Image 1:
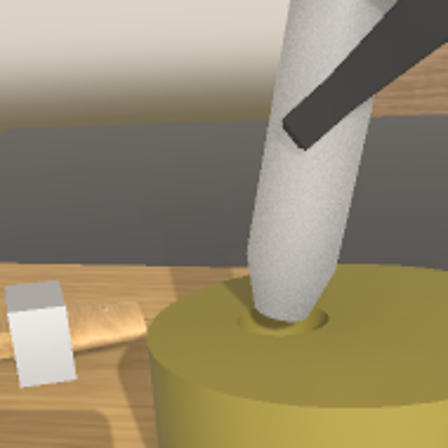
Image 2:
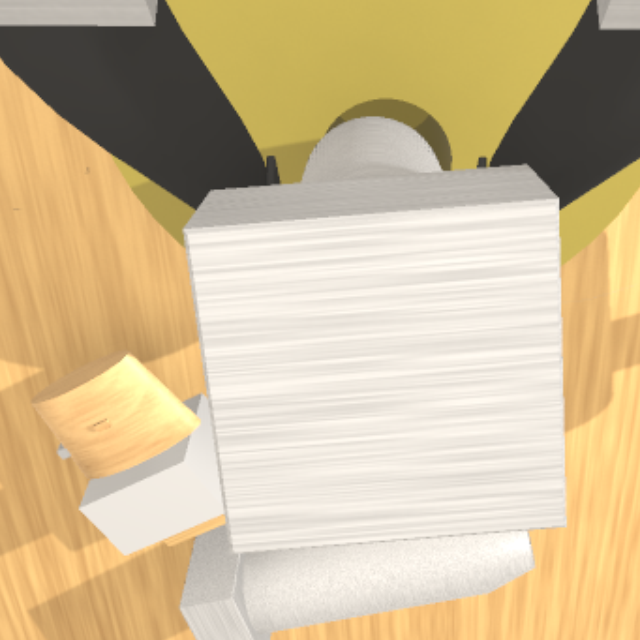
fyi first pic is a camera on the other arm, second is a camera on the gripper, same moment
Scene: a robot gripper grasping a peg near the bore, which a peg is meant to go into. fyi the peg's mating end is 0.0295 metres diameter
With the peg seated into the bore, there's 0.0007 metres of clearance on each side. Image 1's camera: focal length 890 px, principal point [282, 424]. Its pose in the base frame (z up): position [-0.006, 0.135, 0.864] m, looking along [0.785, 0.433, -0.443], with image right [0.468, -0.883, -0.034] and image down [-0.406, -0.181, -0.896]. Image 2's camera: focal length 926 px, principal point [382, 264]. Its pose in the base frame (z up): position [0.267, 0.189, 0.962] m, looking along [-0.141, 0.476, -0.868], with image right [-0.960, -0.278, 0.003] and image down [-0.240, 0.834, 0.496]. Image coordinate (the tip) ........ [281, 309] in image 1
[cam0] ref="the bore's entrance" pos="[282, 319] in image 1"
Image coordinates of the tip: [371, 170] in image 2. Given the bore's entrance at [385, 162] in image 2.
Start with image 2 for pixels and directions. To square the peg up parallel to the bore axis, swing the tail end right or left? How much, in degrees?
Left, 1°
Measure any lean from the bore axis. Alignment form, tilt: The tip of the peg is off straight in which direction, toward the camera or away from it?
The tip is off straight by 13° away from the camera.
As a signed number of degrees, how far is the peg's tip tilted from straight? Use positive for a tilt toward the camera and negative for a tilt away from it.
-13°
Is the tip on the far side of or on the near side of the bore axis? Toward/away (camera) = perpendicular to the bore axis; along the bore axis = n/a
Far side
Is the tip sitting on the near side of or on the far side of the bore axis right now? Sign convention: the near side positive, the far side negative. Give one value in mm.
-1.0
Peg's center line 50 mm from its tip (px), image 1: [310, 161]
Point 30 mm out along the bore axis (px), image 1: [279, 230]
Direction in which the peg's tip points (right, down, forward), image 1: [-0.18, 0.85, 0.49]
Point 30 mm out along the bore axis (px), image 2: [386, 221]
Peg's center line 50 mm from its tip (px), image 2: [375, 224]
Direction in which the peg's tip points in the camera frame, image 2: [-0.02, -0.29, 0.96]
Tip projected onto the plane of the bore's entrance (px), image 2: [371, 166]
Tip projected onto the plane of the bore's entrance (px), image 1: [281, 315]
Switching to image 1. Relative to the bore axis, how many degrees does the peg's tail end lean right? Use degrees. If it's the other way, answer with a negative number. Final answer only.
12
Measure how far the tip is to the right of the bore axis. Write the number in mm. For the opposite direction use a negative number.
-0.3
